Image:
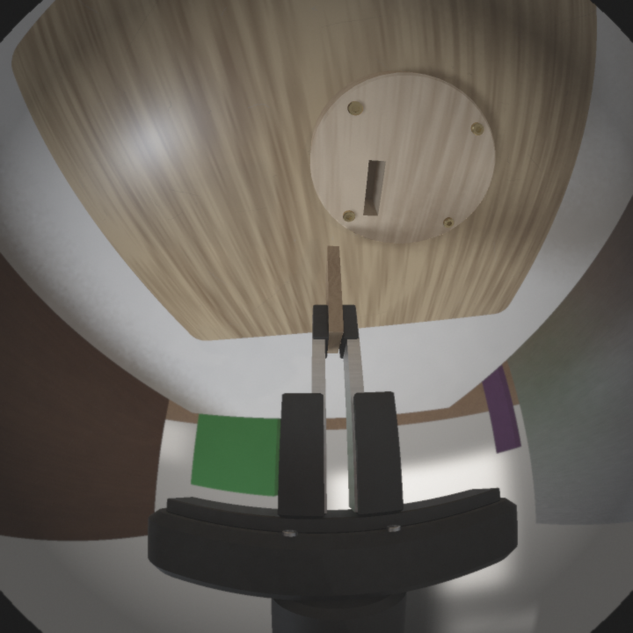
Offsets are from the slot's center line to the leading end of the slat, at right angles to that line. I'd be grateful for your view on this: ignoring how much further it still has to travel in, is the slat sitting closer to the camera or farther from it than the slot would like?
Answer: farther

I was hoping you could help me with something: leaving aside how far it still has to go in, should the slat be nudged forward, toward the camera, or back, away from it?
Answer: forward

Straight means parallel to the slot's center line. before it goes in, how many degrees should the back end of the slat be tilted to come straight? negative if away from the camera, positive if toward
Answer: +9°

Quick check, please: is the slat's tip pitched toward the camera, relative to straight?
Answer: Yes

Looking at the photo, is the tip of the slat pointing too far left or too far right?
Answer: It's pointing too far right.

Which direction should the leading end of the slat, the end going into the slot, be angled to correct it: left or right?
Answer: left

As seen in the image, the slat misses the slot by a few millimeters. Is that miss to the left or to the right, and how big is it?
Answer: To the left, 29 mm

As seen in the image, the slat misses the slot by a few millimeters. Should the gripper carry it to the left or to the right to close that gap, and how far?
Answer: To the right, 29 mm
